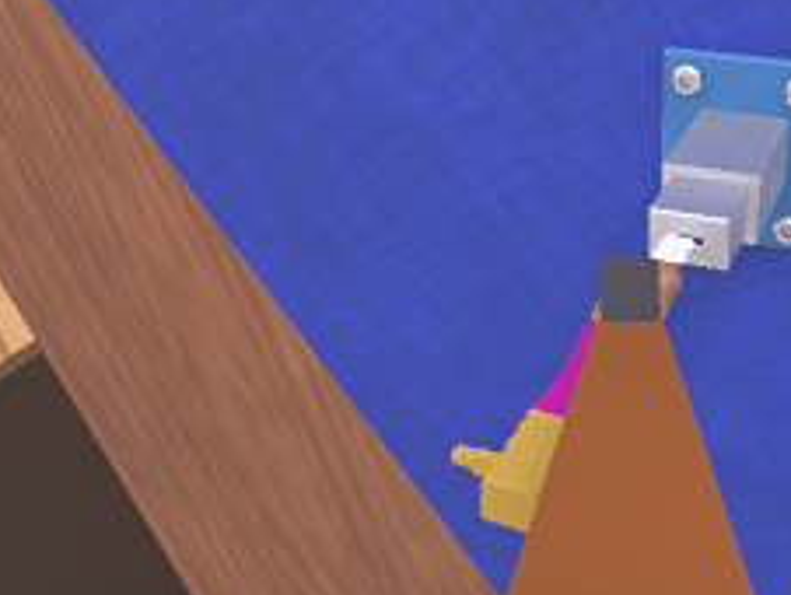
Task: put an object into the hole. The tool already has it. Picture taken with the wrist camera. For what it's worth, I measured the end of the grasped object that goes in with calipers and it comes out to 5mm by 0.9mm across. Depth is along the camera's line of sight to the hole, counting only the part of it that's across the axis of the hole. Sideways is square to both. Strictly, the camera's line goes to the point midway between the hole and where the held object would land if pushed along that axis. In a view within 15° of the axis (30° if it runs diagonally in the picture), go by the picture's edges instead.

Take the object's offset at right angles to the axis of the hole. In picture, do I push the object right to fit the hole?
Yes

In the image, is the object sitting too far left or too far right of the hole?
Left
